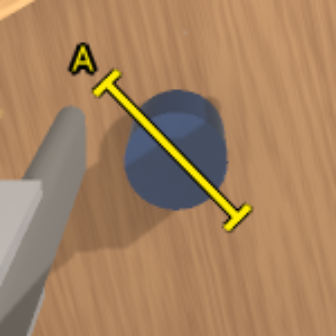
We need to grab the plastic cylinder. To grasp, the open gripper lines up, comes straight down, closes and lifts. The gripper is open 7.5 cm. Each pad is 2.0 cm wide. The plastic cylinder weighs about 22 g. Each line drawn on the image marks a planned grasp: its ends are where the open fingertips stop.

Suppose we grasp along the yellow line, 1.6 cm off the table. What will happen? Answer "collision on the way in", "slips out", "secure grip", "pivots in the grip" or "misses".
secure grip
